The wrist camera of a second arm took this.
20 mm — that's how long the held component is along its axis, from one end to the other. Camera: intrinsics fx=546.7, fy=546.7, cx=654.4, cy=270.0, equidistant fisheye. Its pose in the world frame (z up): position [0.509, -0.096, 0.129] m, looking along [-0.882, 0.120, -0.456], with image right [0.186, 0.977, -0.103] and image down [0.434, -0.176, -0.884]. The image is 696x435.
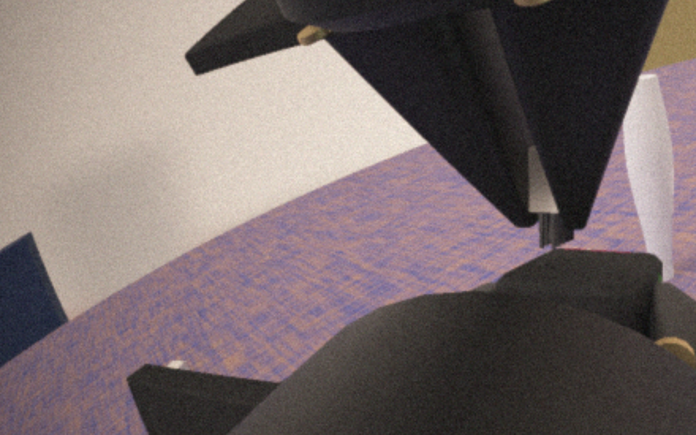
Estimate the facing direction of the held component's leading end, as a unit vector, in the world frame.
[0.21, -0.16, -0.96]
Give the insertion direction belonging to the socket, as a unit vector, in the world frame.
[0.21, -0.16, -0.96]
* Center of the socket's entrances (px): (557, 262)
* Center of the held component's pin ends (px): (557, 243)
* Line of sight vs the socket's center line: 77°
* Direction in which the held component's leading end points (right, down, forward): [-0.02, 0.97, 0.23]
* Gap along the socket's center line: 4 mm
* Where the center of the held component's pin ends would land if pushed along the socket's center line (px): (557, 262)
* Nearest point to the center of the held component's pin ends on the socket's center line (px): (557, 243)
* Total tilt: 0°
